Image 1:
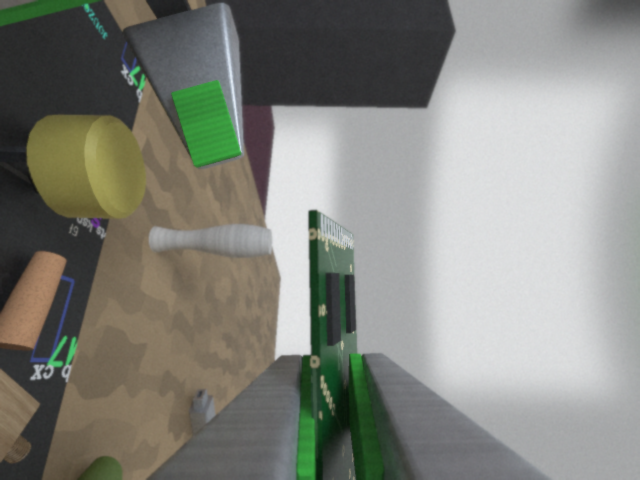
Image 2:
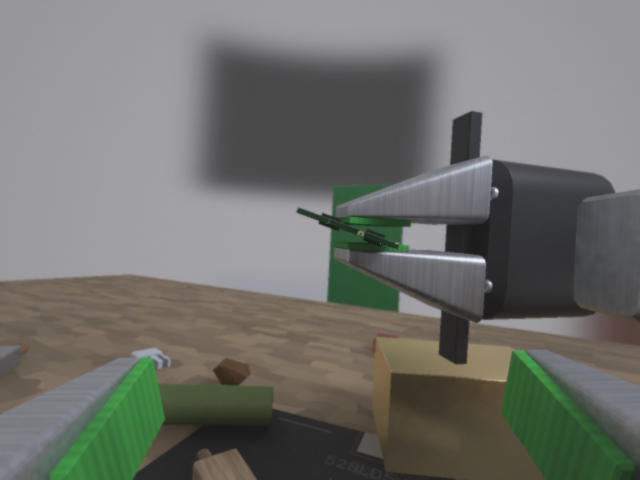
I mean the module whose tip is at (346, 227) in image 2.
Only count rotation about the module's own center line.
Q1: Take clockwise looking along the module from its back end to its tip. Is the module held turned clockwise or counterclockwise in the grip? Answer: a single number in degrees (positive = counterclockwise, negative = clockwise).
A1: 17
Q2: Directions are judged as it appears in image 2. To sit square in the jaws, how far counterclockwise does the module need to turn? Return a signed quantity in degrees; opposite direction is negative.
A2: 17
